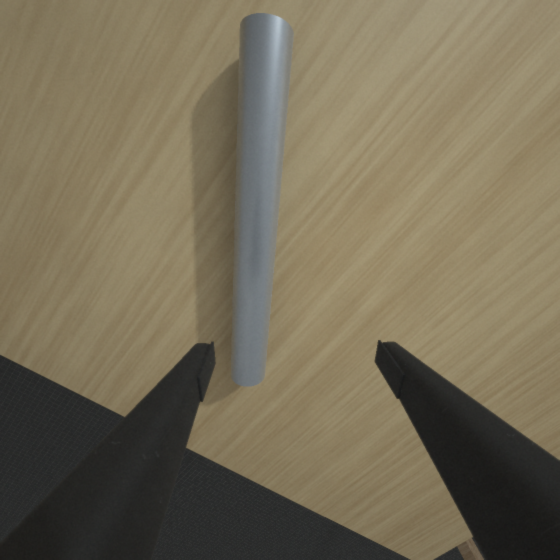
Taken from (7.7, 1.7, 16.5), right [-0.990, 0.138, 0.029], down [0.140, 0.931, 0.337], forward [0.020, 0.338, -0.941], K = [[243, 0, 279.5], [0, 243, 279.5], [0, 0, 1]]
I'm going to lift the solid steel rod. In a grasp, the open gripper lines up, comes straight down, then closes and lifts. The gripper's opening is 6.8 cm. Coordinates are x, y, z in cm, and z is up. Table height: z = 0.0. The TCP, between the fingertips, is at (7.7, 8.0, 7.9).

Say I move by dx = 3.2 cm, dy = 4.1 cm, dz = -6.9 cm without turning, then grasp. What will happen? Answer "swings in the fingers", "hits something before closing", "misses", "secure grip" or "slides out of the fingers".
swings in the fingers
